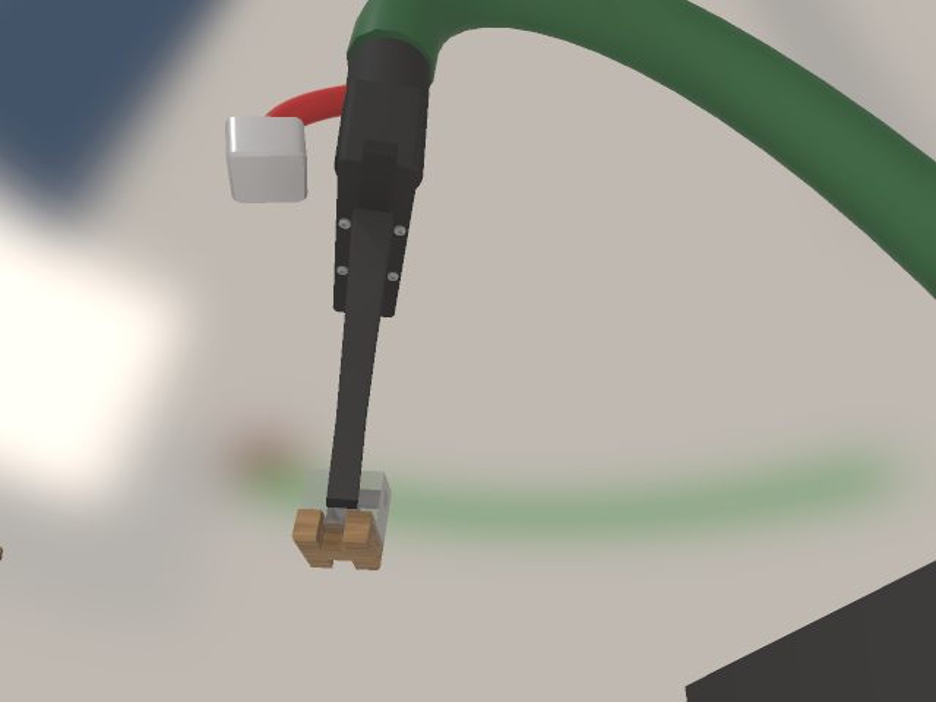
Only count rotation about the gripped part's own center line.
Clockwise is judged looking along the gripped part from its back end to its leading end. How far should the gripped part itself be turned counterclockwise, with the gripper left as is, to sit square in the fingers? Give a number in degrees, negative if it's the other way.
15
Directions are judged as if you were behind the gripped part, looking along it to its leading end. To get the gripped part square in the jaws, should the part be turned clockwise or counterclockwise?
counterclockwise
